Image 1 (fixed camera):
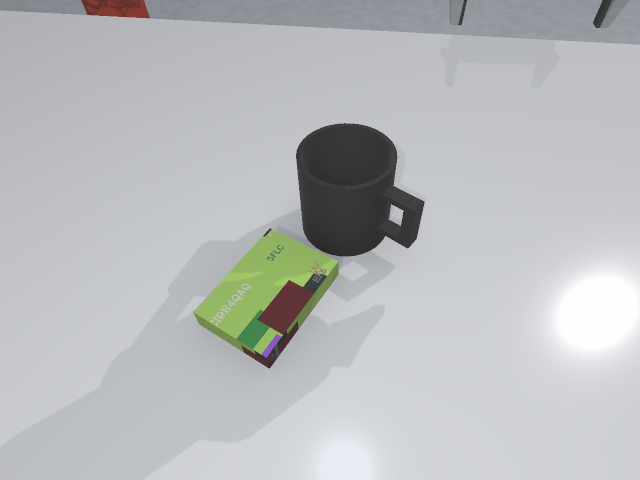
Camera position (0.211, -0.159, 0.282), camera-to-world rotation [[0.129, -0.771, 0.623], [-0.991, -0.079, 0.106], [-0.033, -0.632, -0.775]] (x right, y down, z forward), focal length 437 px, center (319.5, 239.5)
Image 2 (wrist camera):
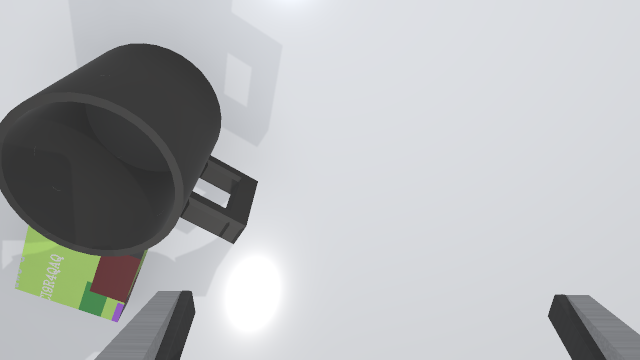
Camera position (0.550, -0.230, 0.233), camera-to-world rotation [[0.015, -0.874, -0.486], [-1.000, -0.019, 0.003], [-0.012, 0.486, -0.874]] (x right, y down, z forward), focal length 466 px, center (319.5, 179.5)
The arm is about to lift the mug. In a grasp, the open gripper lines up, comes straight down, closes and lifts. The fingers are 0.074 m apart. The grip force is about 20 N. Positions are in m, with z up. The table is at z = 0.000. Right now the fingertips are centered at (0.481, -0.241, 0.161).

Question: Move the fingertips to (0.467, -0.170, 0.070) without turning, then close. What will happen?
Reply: It's held firmly, and lifts cleanly.

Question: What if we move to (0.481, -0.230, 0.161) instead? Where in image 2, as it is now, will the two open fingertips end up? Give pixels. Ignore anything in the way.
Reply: (143, 299) and (498, 303)

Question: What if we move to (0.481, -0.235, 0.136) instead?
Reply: (193, 230) and (483, 233)

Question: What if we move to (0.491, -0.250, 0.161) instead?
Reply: (231, 262) and (607, 265)

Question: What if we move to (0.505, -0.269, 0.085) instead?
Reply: (328, 80) and (556, 81)
